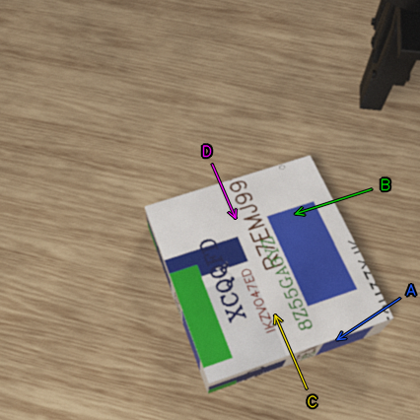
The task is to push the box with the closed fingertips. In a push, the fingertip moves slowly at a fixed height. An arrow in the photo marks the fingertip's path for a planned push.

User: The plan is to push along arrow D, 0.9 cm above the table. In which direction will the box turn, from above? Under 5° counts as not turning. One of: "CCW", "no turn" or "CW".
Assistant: no turn
